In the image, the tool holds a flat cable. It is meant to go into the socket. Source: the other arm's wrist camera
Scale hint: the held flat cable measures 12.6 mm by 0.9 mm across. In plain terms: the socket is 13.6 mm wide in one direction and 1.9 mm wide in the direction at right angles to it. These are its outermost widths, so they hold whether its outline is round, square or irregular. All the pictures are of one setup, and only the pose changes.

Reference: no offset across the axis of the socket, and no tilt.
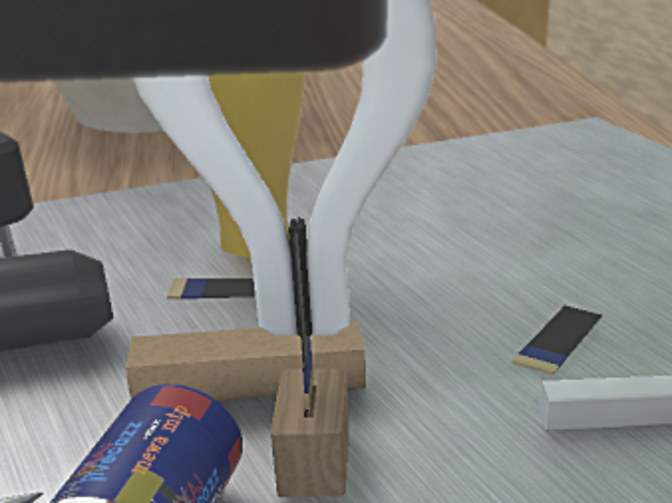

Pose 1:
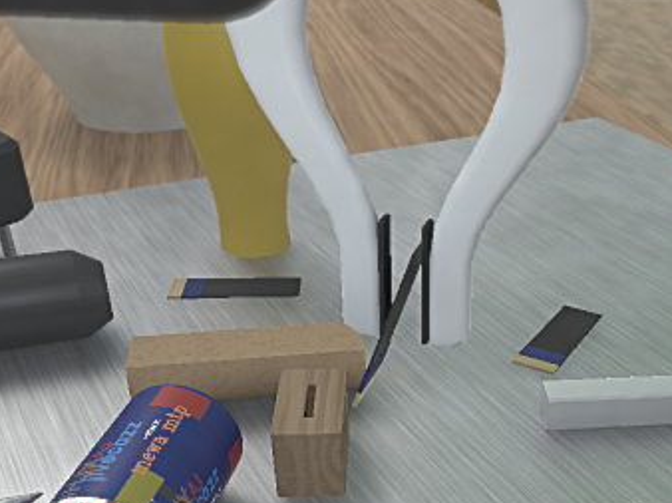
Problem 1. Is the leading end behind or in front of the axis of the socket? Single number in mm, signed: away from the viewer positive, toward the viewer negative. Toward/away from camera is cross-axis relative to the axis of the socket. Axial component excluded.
-12
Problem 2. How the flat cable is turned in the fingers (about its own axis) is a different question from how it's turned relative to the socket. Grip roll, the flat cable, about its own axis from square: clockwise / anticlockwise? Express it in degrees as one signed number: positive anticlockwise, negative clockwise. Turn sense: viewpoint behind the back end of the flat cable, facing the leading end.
-2.7
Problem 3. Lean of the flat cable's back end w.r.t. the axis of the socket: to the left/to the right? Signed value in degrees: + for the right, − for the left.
17.7
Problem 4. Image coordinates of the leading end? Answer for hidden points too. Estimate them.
(364, 390)

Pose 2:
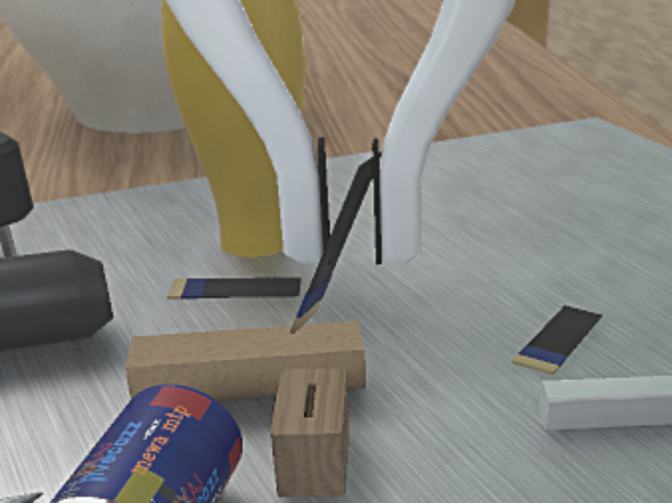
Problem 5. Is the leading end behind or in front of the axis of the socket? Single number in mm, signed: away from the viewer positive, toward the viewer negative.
0
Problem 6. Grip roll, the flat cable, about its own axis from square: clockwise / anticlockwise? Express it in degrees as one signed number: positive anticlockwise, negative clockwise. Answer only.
-19.8
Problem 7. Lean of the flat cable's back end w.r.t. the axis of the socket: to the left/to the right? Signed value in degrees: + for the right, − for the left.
22.6
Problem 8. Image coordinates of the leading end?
(303, 322)

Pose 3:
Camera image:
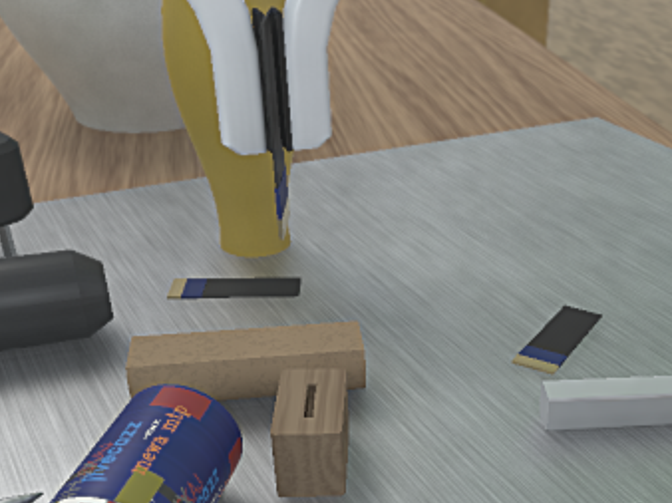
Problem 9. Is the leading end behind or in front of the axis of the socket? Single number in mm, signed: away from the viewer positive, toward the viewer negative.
-1
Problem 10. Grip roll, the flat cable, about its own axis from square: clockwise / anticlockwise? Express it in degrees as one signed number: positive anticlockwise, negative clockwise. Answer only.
-19.4
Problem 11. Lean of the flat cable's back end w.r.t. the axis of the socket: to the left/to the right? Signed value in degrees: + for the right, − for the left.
0.0
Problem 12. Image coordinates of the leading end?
(284, 226)
